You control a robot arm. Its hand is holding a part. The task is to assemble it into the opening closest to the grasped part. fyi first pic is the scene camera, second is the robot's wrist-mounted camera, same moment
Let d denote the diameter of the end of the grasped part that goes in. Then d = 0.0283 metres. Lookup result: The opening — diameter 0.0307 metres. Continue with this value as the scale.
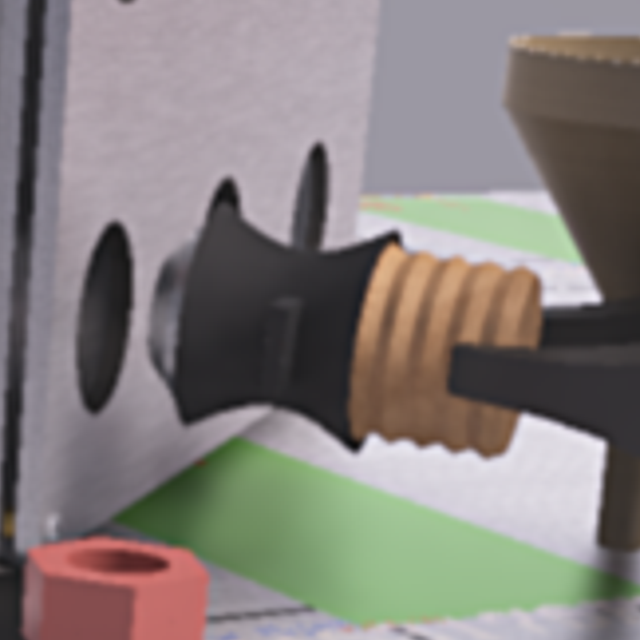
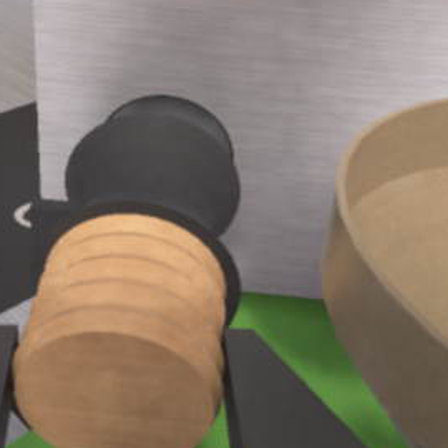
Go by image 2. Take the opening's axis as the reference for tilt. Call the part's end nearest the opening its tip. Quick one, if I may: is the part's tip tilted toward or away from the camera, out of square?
Toward

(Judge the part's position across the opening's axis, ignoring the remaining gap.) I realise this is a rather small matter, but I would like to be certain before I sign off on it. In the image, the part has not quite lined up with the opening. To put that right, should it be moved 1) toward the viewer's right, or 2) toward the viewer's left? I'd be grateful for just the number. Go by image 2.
1

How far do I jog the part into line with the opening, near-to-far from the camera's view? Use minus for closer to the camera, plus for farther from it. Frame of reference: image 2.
+3 mm

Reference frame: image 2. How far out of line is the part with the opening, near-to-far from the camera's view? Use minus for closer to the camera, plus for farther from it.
-3 mm
